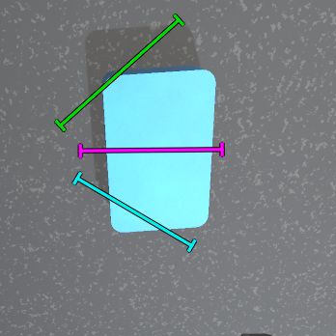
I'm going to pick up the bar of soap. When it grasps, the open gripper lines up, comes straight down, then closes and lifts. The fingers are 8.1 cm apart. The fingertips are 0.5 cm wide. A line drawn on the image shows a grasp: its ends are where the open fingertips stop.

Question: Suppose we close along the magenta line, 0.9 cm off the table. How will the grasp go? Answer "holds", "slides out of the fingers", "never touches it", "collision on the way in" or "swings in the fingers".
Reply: holds
